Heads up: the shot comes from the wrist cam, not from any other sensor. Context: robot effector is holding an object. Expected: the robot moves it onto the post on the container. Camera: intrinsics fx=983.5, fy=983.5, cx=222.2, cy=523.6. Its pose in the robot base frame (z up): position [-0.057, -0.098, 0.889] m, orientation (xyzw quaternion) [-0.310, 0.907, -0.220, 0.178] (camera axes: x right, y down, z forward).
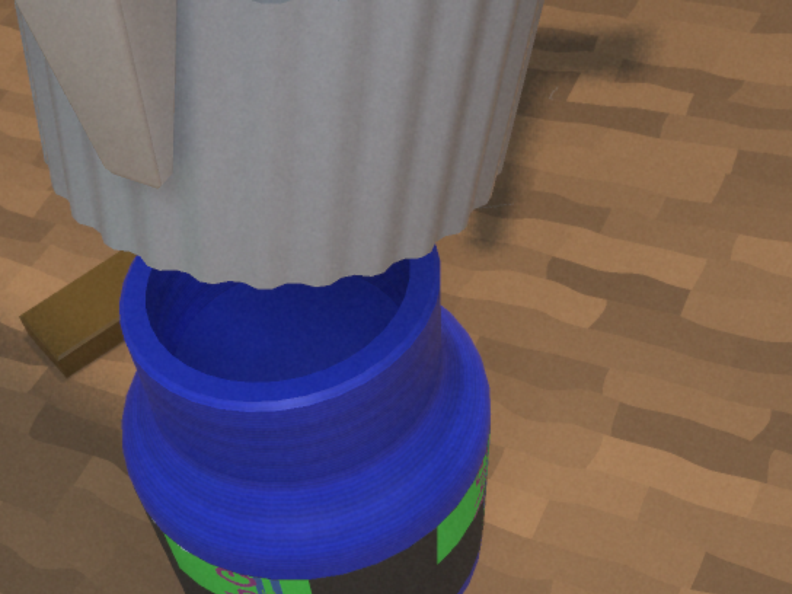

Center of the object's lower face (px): (272, 132)
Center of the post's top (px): (274, 277)
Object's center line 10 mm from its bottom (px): (274, 42)
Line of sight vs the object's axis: 56°
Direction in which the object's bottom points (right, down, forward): [0.02, 0.57, 0.82]
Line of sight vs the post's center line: 46°
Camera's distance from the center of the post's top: 13.6 cm
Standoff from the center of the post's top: 26.7 mm
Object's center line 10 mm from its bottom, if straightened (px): (257, 47)
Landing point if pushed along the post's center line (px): (301, 305)
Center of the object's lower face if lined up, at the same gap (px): (240, 104)

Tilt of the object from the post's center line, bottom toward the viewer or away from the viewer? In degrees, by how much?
Toward, 2°

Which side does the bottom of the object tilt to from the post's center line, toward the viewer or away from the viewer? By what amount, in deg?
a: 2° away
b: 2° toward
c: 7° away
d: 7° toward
b

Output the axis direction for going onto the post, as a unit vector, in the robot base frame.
[0.00, 0.00, -1.00]

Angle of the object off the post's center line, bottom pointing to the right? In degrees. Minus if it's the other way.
-10

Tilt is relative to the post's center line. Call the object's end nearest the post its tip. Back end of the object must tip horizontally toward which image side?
Left

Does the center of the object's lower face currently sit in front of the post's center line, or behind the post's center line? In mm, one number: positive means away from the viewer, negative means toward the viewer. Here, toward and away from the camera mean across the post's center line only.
-6.0

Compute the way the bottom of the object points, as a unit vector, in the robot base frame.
[0.09, 0.15, -0.98]

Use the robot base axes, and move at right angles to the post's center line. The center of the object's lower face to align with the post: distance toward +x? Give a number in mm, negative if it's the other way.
6.3

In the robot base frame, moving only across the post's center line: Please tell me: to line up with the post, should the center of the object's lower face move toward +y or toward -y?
-y
